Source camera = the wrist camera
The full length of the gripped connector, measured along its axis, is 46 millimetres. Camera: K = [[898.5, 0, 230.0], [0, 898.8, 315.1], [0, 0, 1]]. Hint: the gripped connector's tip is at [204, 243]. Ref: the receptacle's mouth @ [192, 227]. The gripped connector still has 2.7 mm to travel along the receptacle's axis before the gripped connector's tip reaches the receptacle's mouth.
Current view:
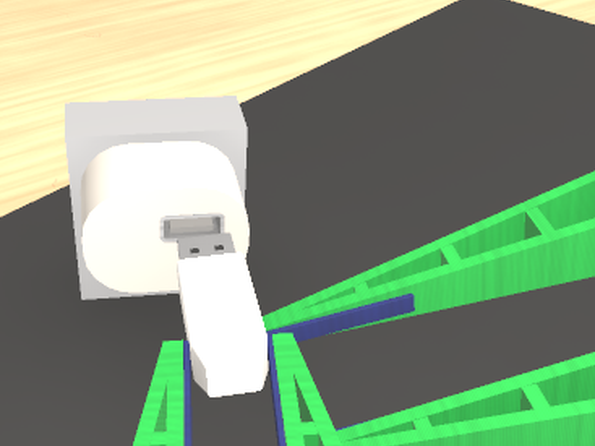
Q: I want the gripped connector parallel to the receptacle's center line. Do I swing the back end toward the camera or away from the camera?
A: away
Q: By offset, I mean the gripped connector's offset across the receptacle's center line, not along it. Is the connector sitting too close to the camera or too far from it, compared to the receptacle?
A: Too far
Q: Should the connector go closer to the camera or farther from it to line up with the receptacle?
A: Closer
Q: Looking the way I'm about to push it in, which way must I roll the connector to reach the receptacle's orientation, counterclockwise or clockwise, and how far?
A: Clockwise, 4°.
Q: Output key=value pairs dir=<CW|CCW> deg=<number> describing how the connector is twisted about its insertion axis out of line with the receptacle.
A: dir=CCW deg=4
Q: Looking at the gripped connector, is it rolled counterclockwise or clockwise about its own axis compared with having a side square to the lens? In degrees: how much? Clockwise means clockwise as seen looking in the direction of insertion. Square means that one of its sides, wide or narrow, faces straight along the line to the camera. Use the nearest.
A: clockwise, 7°
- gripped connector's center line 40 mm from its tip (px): [230, 359]
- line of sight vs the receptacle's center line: 34°
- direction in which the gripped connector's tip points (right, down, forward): [-0.14, -0.60, 0.78]
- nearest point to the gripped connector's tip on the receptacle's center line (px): [193, 234]
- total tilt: 2°
